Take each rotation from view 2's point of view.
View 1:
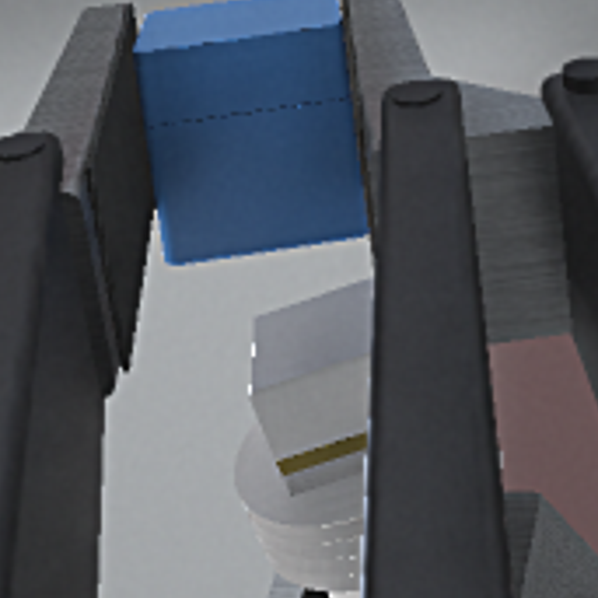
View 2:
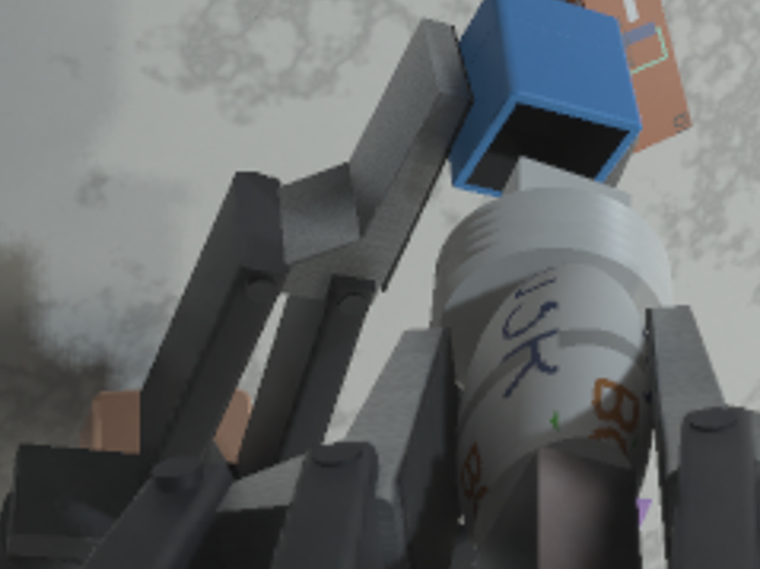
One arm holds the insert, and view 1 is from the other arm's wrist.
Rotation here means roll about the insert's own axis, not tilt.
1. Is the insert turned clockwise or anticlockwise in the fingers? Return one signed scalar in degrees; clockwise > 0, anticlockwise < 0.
28
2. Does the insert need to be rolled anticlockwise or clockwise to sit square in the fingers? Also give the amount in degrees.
28 deg anticlockwise
